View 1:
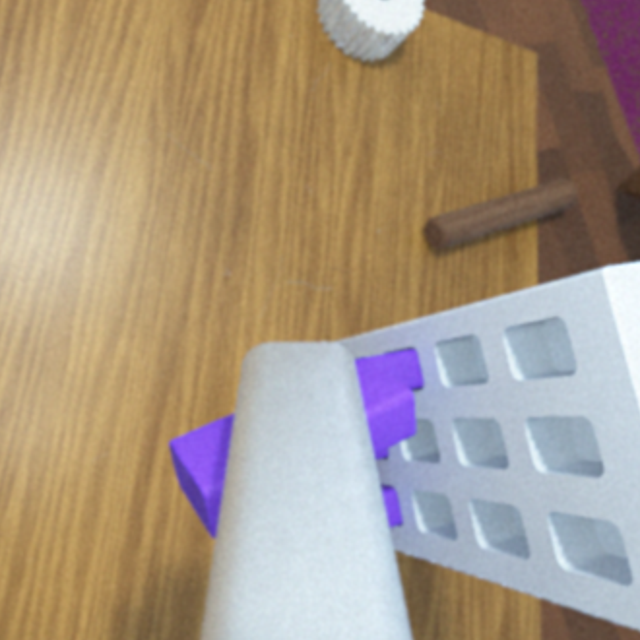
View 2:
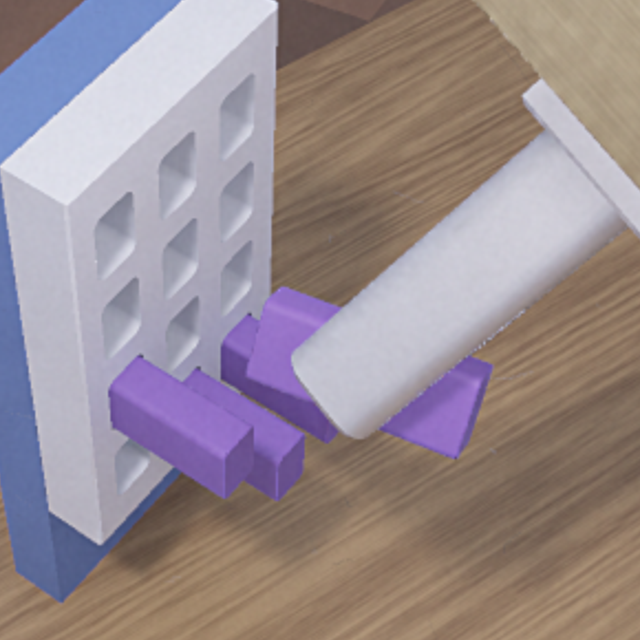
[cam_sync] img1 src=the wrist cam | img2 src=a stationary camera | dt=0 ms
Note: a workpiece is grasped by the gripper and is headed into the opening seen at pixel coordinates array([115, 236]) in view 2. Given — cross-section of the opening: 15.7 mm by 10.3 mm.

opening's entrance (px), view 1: (537, 350)
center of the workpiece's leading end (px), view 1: (387, 394)
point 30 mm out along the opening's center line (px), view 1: (398, 377)
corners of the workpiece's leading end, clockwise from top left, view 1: (359, 354), (415, 390), (417, 438), (364, 397)
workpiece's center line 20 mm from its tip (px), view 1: (287, 442)
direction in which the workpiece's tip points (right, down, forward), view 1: [0.86, -0.30, 0.41]
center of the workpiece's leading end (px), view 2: (263, 331)
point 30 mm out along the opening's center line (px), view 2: (260, 321)
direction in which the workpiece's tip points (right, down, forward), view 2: [-0.89, -0.34, 0.30]
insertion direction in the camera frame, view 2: [-0.78, -0.47, 0.41]
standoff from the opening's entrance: 29 mm
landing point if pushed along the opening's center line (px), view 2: (126, 251)
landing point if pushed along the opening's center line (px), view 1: (516, 367)

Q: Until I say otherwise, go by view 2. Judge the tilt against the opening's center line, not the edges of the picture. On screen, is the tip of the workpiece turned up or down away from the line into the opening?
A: down

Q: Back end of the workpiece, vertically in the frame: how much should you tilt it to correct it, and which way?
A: 9°, down

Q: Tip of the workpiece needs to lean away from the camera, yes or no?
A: Yes

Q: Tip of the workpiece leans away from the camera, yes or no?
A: No

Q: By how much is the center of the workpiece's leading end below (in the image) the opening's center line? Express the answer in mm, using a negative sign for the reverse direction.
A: 1

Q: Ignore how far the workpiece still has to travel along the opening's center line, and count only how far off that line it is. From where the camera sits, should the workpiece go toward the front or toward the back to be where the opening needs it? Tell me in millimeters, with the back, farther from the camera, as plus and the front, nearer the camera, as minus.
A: -7 mm

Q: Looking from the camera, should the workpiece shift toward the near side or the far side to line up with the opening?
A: Near side

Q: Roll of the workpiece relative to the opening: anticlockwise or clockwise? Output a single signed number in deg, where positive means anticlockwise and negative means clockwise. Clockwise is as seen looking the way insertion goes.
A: -31

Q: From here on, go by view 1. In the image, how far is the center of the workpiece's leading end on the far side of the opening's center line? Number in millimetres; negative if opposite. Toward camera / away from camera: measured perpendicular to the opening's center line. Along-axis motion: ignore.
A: 6

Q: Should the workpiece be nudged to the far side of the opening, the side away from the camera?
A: No

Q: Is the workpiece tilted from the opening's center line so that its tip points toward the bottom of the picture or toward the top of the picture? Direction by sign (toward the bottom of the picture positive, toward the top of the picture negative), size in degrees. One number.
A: -12

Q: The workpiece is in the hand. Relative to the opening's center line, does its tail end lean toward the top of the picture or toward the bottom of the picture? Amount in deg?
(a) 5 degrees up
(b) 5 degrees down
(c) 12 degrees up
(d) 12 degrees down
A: d
